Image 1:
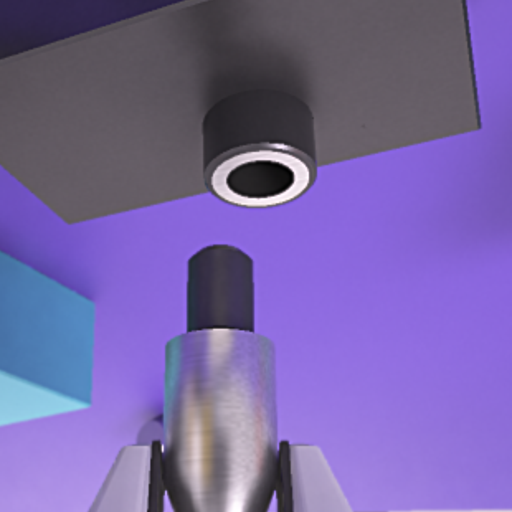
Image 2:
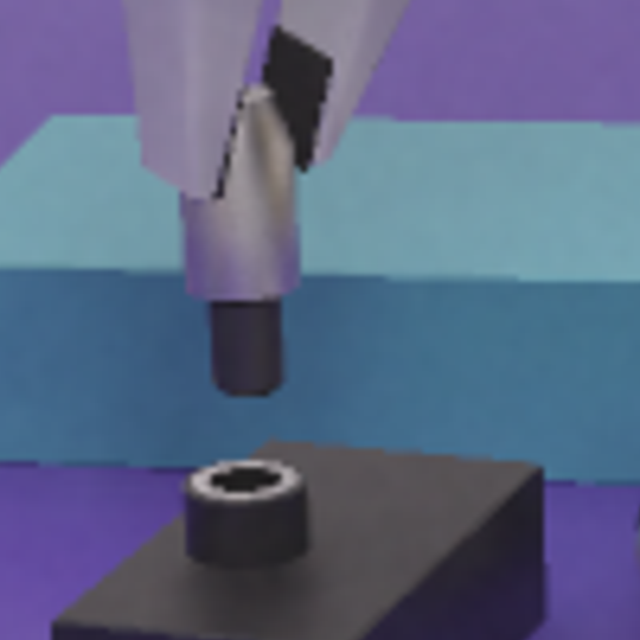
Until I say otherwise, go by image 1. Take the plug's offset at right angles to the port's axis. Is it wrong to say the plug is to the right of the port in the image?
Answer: Yes
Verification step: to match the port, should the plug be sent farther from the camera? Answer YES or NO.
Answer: NO
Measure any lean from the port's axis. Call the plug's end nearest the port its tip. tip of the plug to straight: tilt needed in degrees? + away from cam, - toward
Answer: +2°
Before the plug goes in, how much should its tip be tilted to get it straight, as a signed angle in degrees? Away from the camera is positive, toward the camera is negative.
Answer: +2°
